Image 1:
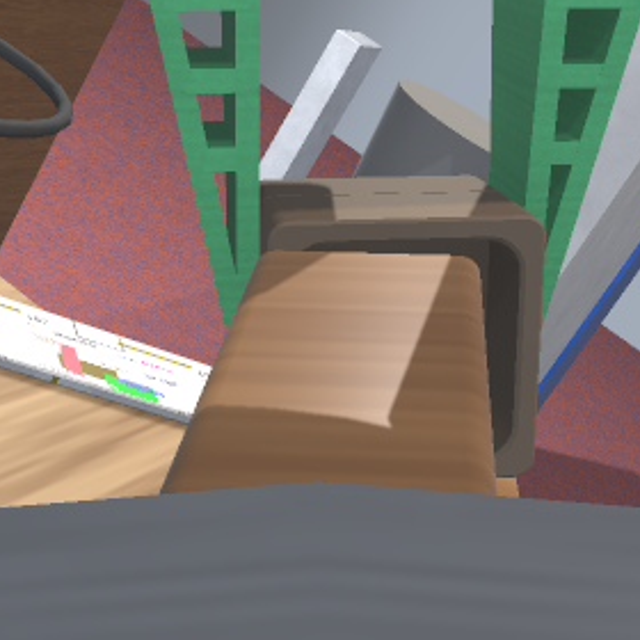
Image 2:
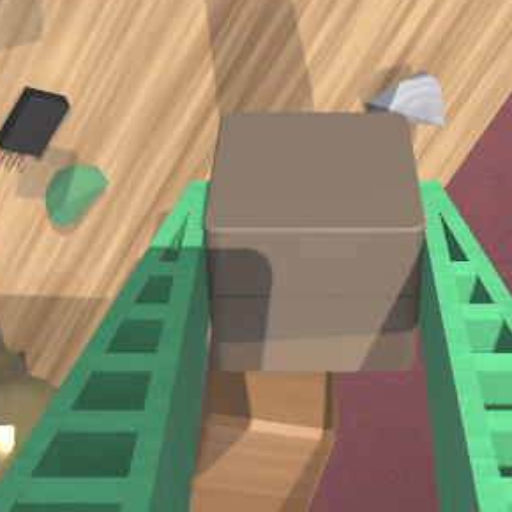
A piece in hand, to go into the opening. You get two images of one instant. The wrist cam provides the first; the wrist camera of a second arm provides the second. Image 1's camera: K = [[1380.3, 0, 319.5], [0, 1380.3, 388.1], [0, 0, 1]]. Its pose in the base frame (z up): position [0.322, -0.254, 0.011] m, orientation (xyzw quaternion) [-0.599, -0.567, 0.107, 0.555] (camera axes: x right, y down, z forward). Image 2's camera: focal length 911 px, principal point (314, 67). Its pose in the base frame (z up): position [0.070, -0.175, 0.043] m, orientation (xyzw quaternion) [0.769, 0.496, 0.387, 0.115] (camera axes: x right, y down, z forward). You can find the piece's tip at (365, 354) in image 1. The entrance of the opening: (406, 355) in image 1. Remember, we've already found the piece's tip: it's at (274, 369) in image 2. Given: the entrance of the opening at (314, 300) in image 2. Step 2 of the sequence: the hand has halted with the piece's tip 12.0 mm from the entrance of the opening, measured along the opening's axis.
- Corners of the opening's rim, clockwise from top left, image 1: (292, 246), (523, 240), (512, 456), (294, 467)
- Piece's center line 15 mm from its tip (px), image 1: (357, 412)
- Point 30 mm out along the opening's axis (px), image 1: (470, 448)
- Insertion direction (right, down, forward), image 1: [-0.14, -0.31, 0.94]
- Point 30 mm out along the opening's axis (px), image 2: (314, 423)
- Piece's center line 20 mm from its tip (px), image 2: (253, 439)
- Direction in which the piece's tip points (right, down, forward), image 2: [0.22, -0.81, -0.54]
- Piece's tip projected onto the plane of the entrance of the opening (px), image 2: (272, 317)
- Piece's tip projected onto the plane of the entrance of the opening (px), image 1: (347, 324)
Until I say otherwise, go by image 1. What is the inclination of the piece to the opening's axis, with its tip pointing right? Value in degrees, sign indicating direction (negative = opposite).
13
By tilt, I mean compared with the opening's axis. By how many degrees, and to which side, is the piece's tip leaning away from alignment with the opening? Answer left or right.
13 degrees, right
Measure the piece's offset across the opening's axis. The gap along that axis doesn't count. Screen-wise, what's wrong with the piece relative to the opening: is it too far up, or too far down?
It's too far up on the screen.
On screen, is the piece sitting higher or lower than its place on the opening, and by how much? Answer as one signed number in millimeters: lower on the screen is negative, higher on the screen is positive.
+4.0 mm
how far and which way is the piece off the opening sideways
6.8 mm left
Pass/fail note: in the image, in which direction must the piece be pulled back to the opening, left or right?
Right
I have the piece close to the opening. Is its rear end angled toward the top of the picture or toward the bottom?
Bottom
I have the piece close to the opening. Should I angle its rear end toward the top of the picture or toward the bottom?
Top
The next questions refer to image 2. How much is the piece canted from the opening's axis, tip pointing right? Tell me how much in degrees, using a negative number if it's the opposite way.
12
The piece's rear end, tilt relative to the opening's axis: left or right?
Left
